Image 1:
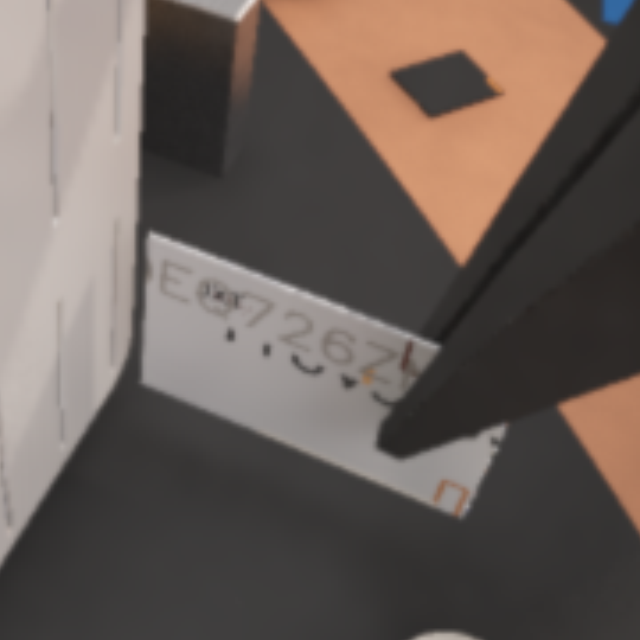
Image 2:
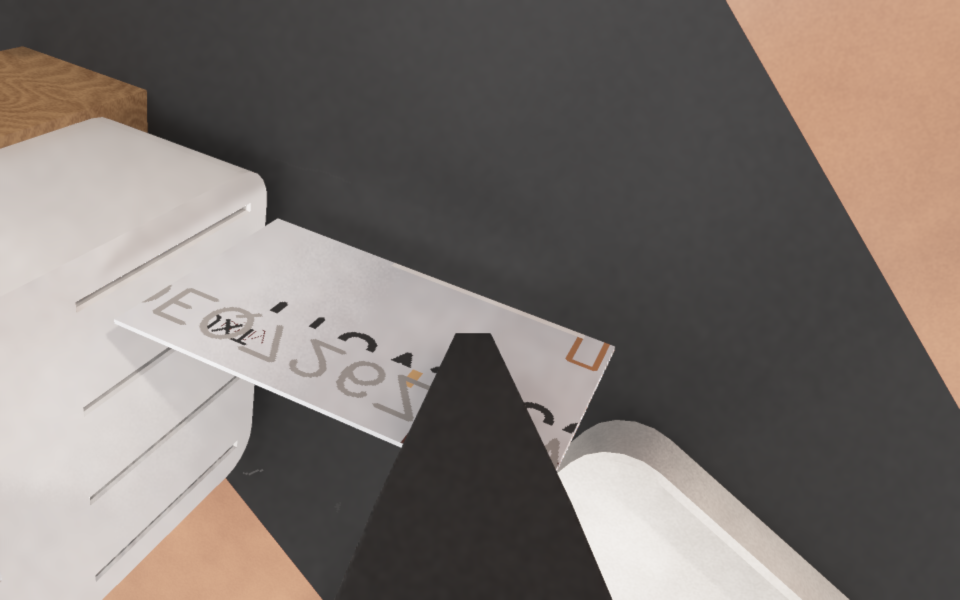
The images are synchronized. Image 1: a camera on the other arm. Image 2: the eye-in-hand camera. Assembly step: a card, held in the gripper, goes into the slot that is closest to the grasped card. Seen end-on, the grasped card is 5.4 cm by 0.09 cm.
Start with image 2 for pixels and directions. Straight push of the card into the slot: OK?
Yes. It's lined up and straight, so guide it straight in.
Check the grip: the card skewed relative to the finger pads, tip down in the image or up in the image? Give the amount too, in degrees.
12° up
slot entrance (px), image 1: [114, 300]
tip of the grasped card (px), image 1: [145, 312]
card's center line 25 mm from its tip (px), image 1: [243, 352]
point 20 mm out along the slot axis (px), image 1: [191, 332]
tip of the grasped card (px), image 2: [205, 264]
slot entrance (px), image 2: [174, 251]
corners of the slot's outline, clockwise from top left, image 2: [82, 300], [246, 207], [246, 212], [83, 306]
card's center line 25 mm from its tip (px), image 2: [306, 304]
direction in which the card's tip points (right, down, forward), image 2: [-0.91, -0.35, 0.21]
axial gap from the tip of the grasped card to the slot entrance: 8 mm
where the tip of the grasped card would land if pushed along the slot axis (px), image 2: [173, 251]
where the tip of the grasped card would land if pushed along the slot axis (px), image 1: [114, 300]
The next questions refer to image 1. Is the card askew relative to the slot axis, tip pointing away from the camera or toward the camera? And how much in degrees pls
0°
